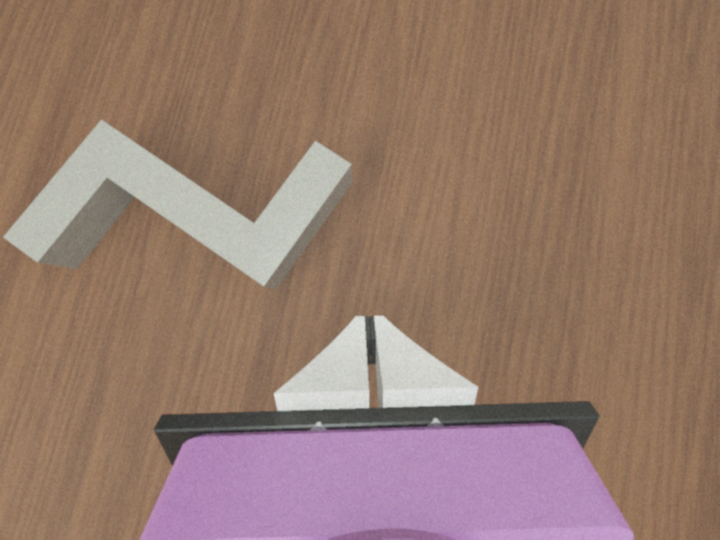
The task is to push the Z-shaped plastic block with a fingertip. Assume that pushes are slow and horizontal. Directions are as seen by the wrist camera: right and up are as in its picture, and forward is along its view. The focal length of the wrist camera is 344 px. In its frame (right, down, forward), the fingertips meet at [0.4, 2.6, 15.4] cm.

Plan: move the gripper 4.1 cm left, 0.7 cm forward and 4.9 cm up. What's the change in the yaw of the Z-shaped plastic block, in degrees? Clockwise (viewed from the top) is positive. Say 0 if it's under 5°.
-8
